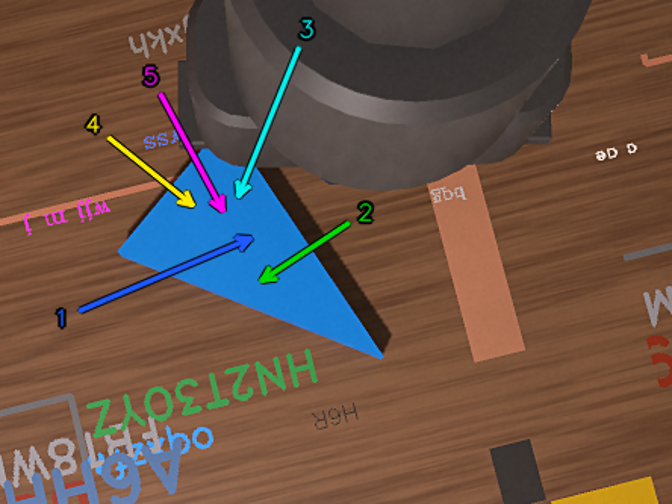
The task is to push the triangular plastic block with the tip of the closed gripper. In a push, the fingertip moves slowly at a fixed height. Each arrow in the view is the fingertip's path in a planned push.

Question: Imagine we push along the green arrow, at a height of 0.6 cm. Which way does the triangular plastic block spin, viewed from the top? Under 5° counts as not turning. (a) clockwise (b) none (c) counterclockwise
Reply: a

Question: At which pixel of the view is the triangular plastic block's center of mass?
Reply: (242, 245)

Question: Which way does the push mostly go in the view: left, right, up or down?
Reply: left
